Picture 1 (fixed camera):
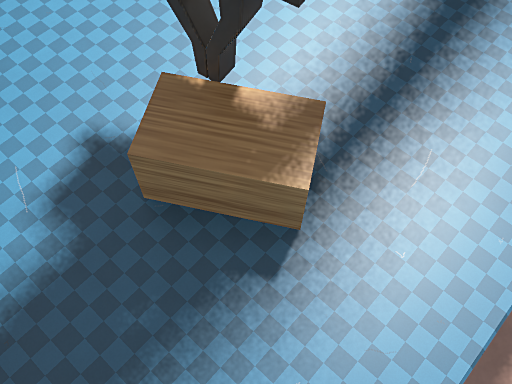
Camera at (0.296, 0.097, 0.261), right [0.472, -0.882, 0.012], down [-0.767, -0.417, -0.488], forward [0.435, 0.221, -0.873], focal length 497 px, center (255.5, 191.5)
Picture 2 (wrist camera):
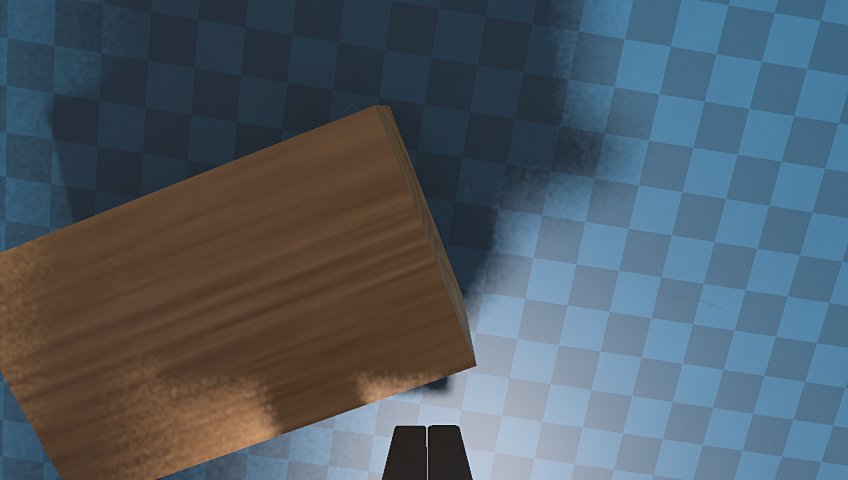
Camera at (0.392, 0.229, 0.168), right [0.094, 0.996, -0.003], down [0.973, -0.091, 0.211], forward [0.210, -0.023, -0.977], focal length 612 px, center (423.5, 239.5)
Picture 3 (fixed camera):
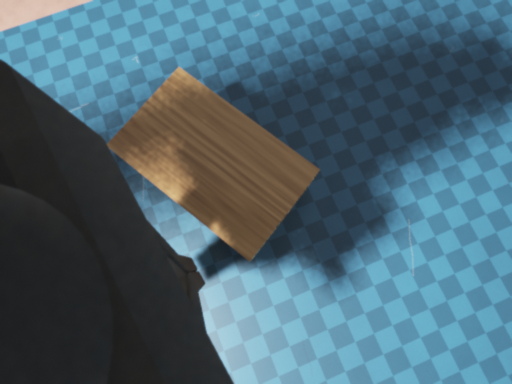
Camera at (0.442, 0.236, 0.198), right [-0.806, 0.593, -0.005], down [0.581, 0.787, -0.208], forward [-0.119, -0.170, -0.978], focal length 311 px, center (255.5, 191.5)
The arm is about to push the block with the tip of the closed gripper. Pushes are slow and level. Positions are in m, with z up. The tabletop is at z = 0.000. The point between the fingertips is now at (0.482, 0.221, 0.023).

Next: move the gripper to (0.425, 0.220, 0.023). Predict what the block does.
It slides, and turns counterclockwise by about 35° (seen from above).

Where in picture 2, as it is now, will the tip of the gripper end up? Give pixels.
(398, 248)

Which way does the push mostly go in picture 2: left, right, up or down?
up

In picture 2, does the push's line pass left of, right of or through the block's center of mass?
Right of it

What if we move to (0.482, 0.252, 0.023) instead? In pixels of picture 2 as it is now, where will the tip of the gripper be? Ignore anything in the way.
(544, 448)

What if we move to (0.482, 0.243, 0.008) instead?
(501, 421)

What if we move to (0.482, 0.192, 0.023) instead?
(317, 467)
